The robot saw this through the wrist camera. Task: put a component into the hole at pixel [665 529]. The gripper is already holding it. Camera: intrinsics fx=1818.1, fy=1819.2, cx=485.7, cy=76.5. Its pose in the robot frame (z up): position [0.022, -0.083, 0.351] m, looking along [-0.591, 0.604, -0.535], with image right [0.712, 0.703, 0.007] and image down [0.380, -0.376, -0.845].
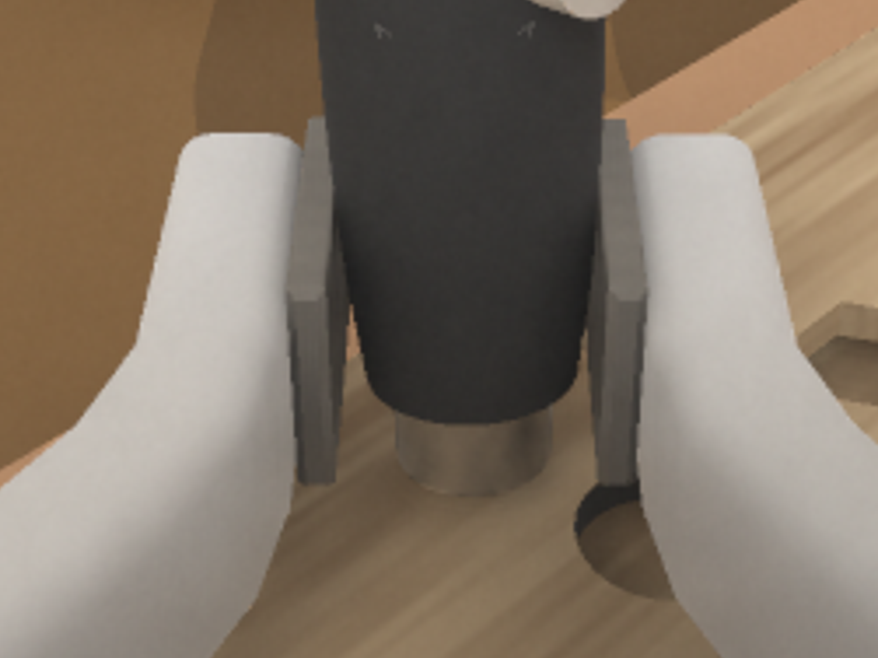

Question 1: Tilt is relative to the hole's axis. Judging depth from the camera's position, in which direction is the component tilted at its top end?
Away from the camera's position

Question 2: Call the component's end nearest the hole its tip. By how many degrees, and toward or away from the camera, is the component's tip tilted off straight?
10 degrees, toward the camera.

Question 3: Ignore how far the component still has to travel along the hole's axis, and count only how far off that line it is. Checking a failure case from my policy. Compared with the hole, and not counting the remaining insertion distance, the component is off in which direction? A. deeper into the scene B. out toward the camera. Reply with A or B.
A

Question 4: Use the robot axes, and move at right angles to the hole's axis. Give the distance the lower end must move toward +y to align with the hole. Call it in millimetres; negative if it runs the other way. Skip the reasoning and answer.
4.4

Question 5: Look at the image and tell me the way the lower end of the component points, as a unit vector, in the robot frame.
[0.15, -0.11, -0.98]

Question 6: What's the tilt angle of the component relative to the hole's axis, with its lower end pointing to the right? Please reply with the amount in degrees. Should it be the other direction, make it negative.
3

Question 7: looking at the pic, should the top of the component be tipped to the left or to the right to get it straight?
right

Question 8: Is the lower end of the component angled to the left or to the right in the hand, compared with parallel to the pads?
right

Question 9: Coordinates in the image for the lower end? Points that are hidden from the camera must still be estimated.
(474, 453)

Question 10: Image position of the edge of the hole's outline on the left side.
(574, 524)

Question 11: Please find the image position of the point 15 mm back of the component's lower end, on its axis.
(467, 212)

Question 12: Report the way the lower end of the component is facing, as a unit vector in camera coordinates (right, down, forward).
[0.02, 0.93, 0.37]

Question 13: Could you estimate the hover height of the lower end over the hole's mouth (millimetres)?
1.7

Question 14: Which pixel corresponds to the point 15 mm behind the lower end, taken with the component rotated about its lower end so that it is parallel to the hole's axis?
(475, 239)

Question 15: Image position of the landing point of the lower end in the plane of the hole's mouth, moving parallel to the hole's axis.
(474, 475)
